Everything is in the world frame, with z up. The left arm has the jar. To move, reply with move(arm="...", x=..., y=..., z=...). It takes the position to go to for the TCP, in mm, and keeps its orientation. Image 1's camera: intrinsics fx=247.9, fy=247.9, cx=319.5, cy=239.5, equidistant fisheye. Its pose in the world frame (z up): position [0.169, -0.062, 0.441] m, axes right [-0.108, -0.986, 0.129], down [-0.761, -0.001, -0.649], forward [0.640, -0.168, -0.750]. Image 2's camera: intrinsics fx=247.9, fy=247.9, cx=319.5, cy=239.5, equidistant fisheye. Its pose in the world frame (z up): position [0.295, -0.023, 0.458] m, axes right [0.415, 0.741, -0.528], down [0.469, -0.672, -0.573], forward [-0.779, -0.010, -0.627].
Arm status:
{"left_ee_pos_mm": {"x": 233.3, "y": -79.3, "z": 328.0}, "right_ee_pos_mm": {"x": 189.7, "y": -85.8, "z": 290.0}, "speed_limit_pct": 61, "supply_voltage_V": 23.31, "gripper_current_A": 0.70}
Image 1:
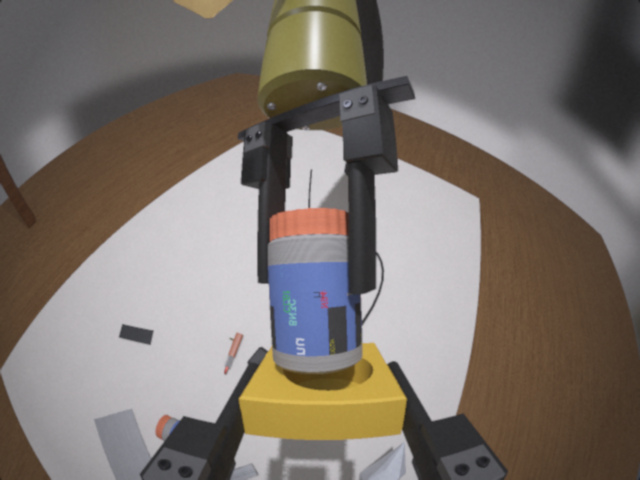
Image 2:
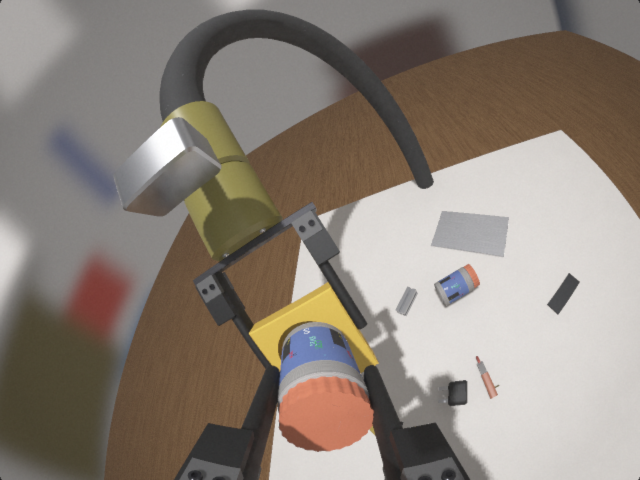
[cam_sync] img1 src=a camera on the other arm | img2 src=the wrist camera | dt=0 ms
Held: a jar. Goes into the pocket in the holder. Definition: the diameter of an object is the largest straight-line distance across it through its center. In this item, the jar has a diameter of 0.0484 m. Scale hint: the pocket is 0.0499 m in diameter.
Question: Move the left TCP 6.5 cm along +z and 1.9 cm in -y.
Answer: move(arm="left", x=233.3, y=-98.3, z=393.0)
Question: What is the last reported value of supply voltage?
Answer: 23.31 V
